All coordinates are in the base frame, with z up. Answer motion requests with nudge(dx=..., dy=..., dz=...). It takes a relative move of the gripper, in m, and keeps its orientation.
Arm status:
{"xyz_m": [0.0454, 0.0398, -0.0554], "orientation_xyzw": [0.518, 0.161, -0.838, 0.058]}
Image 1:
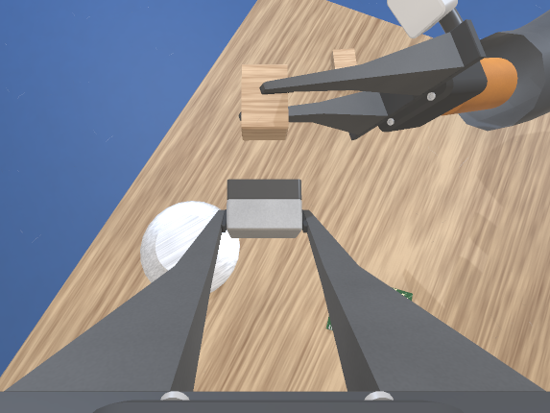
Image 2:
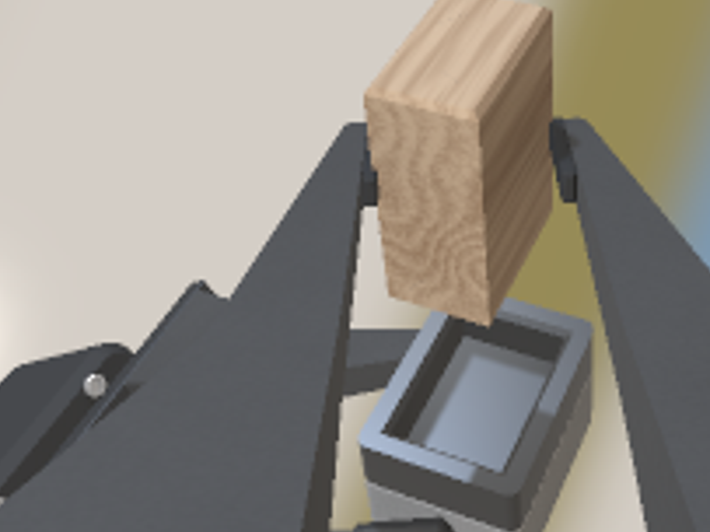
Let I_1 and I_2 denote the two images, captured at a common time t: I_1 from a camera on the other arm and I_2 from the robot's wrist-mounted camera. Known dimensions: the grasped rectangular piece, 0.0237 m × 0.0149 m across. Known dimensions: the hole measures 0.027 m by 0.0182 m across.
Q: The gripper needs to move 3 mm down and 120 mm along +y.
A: nudge(dx=0.0000, dy=0.1200, dz=-0.0030)
